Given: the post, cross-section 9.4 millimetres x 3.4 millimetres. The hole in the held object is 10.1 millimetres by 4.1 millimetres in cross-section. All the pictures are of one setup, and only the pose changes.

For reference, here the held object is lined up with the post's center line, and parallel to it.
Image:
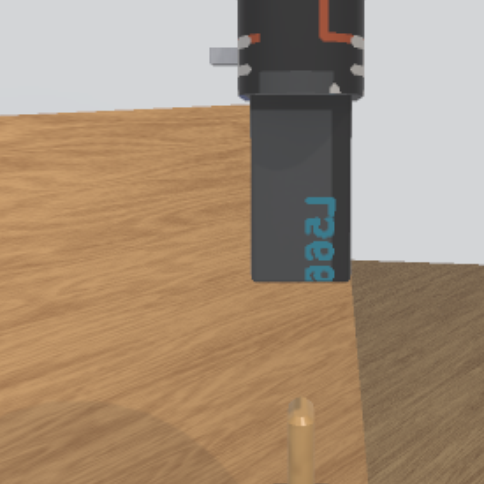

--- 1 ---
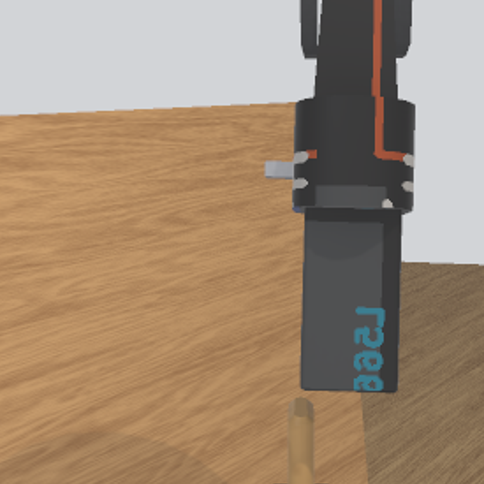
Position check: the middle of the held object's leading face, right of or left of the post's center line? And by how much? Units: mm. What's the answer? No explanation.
Right, 5.9 mm
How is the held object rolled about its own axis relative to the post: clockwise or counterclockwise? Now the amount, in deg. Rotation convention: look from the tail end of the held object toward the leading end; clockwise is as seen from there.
Clockwise, 1 degree
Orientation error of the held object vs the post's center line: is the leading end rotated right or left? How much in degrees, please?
Left, 1 degree
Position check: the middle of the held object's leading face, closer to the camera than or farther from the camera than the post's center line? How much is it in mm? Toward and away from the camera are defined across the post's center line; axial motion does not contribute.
Closer, 0.3 mm
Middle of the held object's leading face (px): (345, 380)
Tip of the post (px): (300, 406)
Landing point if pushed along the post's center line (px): (345, 407)

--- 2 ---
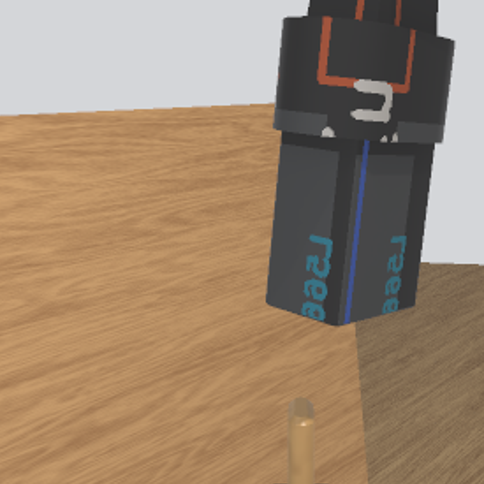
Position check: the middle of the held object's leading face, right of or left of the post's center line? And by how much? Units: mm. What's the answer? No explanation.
Right, 5.3 mm
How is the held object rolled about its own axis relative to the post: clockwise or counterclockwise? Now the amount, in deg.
Clockwise, 40 degrees
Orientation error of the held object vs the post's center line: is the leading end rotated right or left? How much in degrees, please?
Left, 6 degrees
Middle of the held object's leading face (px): (342, 305)
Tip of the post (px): (300, 406)
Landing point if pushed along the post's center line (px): (341, 406)

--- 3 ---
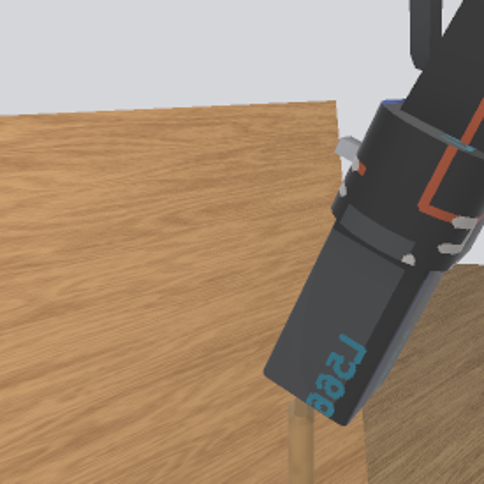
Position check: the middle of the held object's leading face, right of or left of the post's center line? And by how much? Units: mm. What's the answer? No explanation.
Right, 3.4 mm
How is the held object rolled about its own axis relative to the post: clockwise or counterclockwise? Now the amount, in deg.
Clockwise, 21 degrees
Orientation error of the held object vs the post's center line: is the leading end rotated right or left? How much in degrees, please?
Left, 24 degrees
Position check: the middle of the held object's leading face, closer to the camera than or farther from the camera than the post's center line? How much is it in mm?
Closer, 3.3 mm
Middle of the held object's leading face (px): (327, 376)
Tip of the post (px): (300, 406)
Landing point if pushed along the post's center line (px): (327, 415)

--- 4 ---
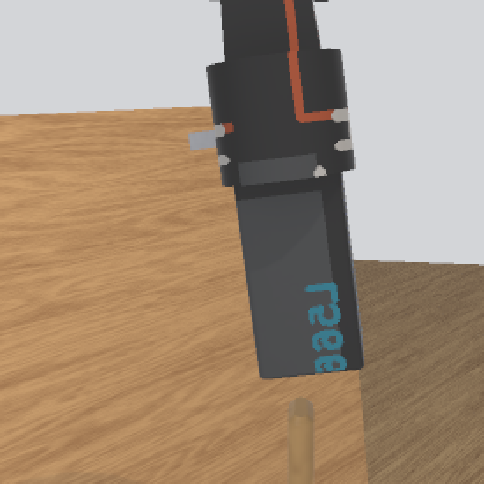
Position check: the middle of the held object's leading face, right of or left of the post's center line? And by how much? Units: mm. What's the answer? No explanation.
Right, 1.7 mm
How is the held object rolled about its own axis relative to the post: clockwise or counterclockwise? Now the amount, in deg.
Clockwise, 3 degrees
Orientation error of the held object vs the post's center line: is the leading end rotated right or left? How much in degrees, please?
Right, 7 degrees
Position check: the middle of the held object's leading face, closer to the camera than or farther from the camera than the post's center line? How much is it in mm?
Closer, 6.8 mm
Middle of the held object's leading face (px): (314, 352)
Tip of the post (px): (300, 406)
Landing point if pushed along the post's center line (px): (314, 425)

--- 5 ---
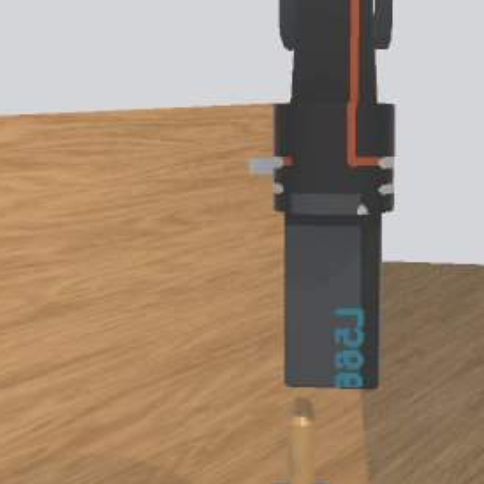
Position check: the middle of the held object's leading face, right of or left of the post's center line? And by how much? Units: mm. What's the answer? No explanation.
Right, 4.6 mm
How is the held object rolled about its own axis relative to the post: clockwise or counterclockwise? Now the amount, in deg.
Clockwise, 6 degrees
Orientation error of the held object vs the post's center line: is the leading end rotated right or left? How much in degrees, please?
0 degrees
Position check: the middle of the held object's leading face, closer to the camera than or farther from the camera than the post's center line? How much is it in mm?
Farther, 3.1 mm
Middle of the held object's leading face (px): (335, 368)
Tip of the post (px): (300, 406)
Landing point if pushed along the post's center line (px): (335, 399)

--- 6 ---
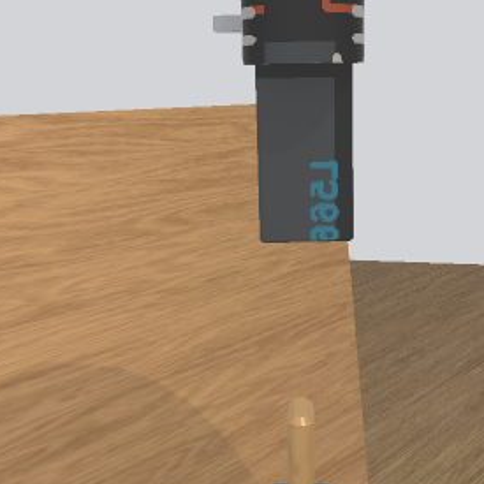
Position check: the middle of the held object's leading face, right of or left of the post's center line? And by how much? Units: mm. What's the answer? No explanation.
Right, 0.5 mm
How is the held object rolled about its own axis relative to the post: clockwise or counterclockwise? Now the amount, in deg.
Counterclockwise, 1 degree
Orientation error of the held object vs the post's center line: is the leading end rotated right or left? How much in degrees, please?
Right, 1 degree
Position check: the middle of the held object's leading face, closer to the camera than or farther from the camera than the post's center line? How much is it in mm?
Farther, 5.9 mm
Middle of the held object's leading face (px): (305, 228)
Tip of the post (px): (300, 406)
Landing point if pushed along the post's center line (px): (304, 392)

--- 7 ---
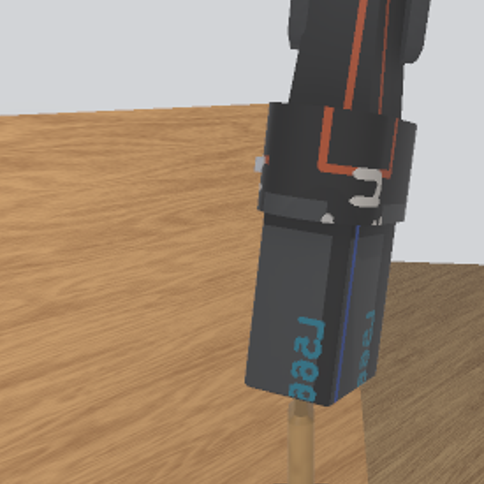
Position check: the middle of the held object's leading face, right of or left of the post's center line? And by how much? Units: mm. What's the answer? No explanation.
Right, 1.6 mm
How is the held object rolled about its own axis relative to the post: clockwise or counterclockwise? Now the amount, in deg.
Clockwise, 24 degrees
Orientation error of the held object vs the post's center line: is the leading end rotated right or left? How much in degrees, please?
Left, 7 degrees
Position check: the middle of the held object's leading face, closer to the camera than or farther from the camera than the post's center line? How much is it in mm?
Farther, 0.1 mm
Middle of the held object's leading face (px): (313, 380)
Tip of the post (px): (300, 406)
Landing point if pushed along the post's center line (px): (313, 406)
